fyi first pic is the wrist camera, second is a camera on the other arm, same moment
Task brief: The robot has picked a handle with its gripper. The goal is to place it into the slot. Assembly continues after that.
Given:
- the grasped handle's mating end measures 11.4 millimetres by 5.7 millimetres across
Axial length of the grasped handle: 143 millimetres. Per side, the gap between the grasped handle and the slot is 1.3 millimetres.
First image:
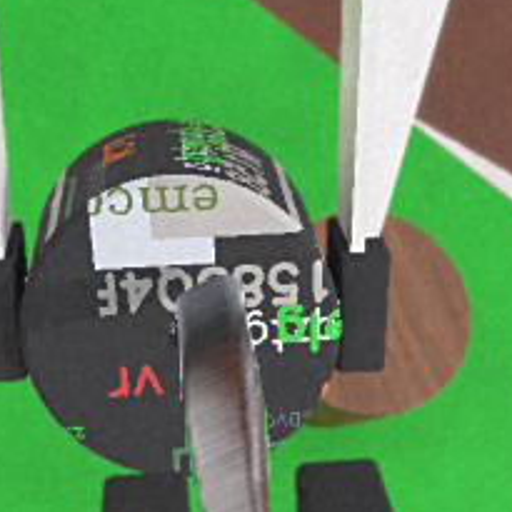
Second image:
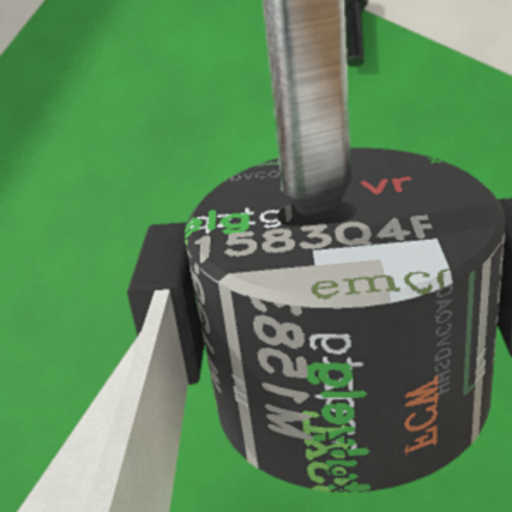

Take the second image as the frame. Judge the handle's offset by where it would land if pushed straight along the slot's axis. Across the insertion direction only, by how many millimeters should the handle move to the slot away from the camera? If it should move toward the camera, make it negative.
+10 mm

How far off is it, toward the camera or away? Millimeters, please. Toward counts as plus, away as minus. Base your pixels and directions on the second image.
+10 mm

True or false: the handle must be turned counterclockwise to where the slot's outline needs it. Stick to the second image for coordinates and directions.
False

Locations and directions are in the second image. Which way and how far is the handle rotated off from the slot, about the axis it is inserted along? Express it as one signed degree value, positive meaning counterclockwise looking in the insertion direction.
+22°

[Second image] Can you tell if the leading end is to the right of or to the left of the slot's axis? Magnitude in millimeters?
0 mm

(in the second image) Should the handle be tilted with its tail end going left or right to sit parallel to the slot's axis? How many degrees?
0°
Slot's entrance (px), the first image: (210, 332)
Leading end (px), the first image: (208, 290)
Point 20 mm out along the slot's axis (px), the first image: (216, 379)
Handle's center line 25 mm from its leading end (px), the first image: (215, 347)
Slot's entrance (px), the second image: (316, 213)
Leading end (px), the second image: (318, 206)
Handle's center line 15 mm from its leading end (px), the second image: (312, 115)
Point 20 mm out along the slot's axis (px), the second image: (308, 101)
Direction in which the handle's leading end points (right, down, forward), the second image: [0.05, 0.84, 0.55]
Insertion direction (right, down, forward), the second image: [0.05, 0.84, 0.55]
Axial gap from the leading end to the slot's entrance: 6 mm
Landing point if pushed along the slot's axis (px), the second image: (321, 242)
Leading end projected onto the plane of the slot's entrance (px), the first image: (206, 277)
